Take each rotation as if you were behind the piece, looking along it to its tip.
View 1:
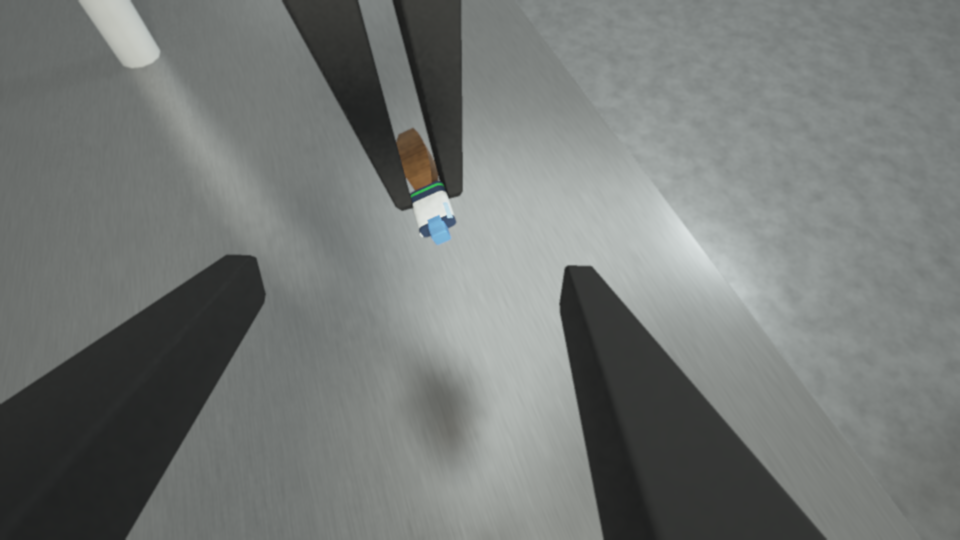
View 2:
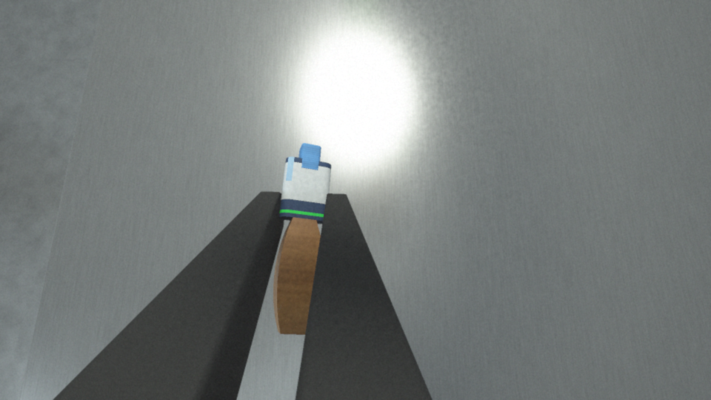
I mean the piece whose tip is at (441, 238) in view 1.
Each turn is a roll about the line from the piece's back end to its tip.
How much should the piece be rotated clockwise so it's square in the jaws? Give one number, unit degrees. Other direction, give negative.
-17.3
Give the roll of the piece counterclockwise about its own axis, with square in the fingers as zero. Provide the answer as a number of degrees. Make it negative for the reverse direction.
-17.3
